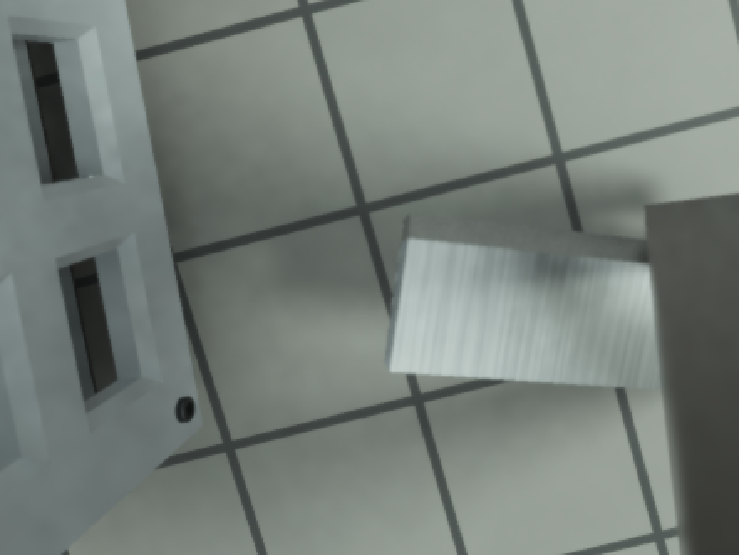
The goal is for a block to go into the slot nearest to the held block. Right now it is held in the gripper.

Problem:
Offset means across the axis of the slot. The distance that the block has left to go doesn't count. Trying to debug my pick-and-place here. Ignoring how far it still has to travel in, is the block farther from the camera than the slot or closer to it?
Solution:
Closer
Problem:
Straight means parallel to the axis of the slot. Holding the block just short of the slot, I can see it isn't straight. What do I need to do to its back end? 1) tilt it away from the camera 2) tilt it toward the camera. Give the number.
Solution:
2
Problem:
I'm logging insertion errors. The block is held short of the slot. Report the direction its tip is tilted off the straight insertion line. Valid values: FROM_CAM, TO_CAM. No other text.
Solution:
TO_CAM
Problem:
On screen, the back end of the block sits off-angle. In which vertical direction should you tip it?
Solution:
Up
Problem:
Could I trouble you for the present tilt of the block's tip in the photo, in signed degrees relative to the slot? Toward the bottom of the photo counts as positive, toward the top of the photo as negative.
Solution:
-13°
